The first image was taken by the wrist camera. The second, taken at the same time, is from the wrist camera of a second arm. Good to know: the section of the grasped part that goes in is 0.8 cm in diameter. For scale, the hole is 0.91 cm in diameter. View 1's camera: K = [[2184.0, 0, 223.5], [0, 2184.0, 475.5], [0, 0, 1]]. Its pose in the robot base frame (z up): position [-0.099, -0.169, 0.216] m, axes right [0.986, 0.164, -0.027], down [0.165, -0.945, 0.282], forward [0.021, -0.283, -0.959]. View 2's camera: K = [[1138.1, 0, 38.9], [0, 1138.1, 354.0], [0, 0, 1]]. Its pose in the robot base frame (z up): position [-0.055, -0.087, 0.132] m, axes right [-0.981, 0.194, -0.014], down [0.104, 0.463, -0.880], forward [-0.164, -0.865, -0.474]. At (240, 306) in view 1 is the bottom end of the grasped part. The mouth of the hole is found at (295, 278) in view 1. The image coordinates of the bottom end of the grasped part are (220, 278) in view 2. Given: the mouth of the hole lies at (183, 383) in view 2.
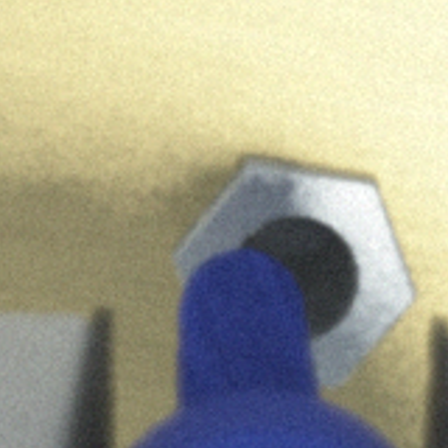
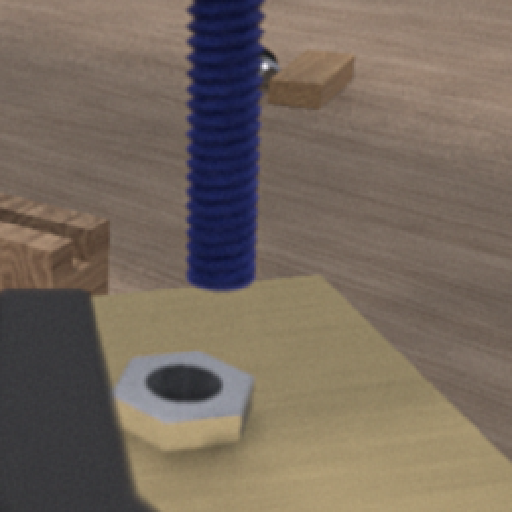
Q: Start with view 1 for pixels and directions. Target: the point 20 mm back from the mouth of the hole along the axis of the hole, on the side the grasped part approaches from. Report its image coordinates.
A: (296, 342)
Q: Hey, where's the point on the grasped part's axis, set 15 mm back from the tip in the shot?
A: (245, 365)
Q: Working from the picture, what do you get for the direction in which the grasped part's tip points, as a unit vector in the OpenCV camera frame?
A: [-0.01, -0.30, 0.95]
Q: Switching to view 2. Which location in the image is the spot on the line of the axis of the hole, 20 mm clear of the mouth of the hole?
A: (192, 224)
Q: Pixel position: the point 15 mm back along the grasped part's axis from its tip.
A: (223, 150)
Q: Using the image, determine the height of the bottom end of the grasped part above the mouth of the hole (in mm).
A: 13.2
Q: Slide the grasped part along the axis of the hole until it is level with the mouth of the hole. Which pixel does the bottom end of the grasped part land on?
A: (213, 380)
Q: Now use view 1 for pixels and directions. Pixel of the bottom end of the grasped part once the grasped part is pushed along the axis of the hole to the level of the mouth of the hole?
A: (243, 267)
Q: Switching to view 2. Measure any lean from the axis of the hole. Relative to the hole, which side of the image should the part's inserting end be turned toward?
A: Left
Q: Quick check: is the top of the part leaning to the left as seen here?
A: Yes.
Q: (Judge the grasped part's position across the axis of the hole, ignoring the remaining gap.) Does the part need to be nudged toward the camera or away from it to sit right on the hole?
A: Toward it
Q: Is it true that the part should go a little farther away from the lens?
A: No
